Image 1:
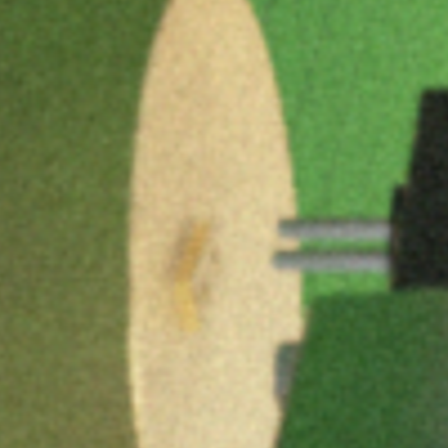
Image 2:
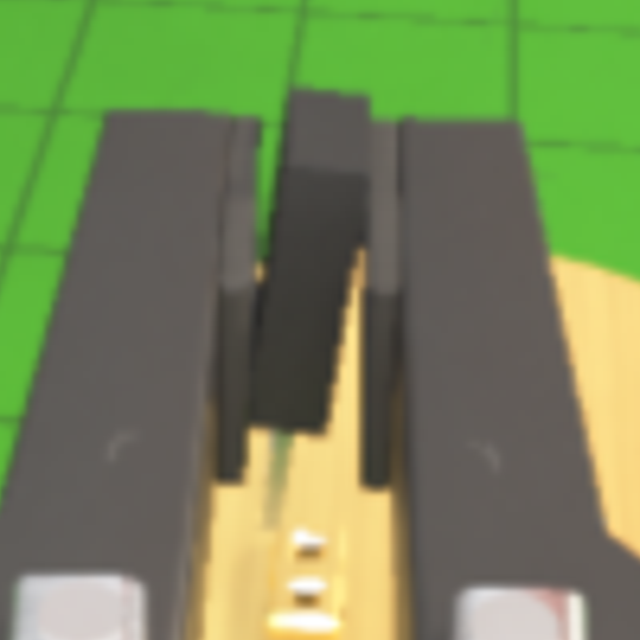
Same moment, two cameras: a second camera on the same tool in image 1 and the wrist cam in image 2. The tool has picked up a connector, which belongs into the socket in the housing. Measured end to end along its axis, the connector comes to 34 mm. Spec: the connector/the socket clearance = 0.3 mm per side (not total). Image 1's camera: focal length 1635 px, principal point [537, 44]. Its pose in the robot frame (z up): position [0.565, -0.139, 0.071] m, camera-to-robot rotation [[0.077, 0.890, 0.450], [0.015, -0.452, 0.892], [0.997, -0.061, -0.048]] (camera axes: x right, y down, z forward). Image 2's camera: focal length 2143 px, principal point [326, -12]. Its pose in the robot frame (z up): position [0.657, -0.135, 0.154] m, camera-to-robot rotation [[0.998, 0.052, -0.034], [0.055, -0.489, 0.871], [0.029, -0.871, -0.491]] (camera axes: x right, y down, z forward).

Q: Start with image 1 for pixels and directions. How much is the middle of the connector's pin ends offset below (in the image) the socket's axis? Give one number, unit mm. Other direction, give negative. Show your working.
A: Tip at [275, 244], socket at [210, 275]
Gap along the axis ≈ 6.6 mm
Pushed straight in, it lands at [206, 247]
Its miss has a component of 27.6 px up in the image
Scale that way ≈ 10.56 px/mm
Offset = 27.6 / 10.56 = 2.6 mm
Answer: -2.6
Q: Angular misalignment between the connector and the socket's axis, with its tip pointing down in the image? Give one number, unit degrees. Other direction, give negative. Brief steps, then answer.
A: Tip at [275, 244]
10 mm back along its center line: [380, 243]
If it were straight, that would be at [379, 238]
The difference has a component of 5.3 px down in the image
At about 10.6 px/mm, that's 5.3 / 10.6 = 0.5 mm
Its back end leans asin(0.5 / 10) = 3° that way, so its tip points up in the image
Answer: -3
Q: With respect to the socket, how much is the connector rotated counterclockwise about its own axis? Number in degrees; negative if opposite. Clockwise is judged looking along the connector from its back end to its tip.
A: 2
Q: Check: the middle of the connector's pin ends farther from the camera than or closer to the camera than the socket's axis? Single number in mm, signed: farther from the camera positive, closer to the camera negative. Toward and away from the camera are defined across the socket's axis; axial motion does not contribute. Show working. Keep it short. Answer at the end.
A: Image 1: tip at [275, 244], socket at [210, 275]
Image 2: tip at [270, 503], socket at [306, 570]
Let g be the gap along the axis, d the offset away from image 1's camera, and s the offset downward in image 1
s ≈ -2.6 mm
In image 1 it looks 6.0 mm out along the axis: 0.97 g + 0.25 d = 6.0
In image 2 it looks -3.0 mm across the axis (right is positive): 0.59 d + 0.81 s = -3.0
Solving: g = 6.6 mm, d = -1.5 mm
Answer: -1.5
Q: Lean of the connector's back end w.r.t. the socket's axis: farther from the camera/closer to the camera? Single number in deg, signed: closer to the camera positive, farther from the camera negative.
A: -6
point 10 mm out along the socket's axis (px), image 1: [314, 269]
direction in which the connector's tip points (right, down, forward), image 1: [-1.00, 0.00, -0.05]
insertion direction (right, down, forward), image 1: [-1.00, 0.06, 0.05]
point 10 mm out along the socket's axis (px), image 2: [309, 474]
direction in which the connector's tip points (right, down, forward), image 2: [-0.13, 0.89, 0.44]
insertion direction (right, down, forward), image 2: [-0.03, 0.87, 0.49]
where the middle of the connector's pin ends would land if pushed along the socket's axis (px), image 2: [269, 566]
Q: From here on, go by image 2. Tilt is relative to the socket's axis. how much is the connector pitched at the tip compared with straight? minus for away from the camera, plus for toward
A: +3°
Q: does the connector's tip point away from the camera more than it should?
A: no
